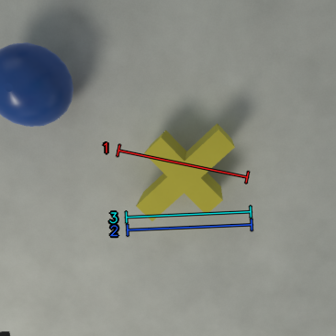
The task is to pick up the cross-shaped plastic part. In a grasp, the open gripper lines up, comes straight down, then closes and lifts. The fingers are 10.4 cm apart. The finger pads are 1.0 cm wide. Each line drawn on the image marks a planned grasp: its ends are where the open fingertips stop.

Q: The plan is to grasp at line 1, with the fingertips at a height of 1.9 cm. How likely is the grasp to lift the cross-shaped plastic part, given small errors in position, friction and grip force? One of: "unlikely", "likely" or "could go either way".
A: likely
